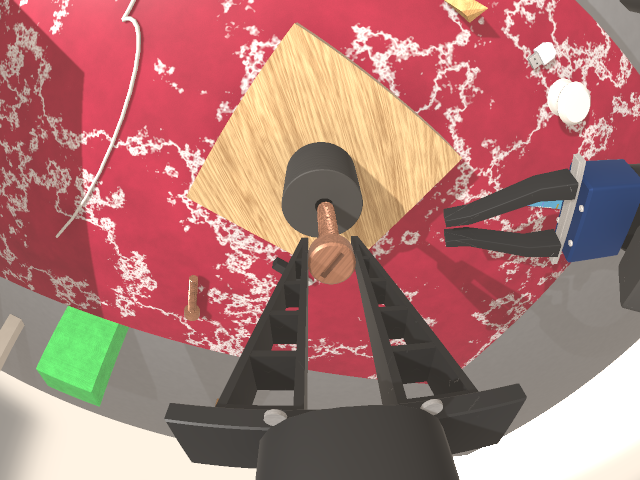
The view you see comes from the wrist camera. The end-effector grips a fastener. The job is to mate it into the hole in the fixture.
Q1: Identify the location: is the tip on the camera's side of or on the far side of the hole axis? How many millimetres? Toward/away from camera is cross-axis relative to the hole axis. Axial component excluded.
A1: 0 mm

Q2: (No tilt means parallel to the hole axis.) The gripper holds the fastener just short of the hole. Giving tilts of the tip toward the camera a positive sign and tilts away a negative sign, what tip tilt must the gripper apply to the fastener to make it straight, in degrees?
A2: +14°

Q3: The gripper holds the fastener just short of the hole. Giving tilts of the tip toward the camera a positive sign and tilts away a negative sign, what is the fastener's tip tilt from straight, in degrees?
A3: -14°

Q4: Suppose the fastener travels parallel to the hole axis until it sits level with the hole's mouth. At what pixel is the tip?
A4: (325, 206)

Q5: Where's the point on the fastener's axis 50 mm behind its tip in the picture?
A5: (329, 240)

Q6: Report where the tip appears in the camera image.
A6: (325, 209)

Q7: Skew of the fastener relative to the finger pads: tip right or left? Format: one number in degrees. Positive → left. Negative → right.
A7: 0

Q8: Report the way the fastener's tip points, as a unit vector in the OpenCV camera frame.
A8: [-0.02, -0.42, 0.91]

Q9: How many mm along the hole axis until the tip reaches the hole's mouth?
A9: 3 mm

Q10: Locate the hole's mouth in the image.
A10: (324, 206)

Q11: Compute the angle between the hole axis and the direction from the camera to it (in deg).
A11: 33°

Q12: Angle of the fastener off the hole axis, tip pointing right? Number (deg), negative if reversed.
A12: -1
